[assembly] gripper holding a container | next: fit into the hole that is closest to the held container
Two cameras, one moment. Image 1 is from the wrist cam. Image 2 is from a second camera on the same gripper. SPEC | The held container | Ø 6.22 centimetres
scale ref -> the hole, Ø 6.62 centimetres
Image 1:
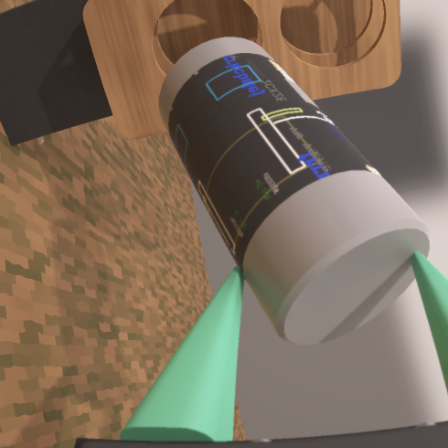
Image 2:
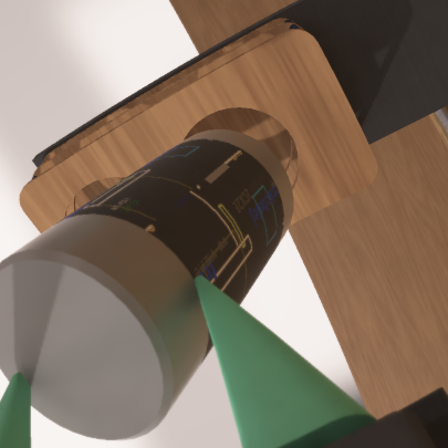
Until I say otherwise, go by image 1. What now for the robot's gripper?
Tilt the container's back end 19 degrees left and 10 degrees to the near side, pivoting on its leading end. Move the container 5.4 mm left and 9.2 mm to the near side. Then slide it straight in.
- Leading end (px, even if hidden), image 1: (217, 92)
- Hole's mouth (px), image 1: (207, 42)
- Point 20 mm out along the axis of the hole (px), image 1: (206, 53)
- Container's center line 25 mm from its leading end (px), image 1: (236, 118)
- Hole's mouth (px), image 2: (238, 166)
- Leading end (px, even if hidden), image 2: (227, 195)
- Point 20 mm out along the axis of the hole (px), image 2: (240, 180)
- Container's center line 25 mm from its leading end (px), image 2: (207, 215)
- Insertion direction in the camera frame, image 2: [0.09, -0.53, 0.84]
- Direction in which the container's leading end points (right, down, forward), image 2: [0.45, -0.45, 0.77]
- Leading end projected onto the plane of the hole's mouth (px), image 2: (223, 154)
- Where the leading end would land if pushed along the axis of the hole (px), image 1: (216, 57)
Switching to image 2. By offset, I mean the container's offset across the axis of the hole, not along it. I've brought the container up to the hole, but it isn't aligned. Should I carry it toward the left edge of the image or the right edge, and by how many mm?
The right edge, 7.3 mm
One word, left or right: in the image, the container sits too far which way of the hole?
left
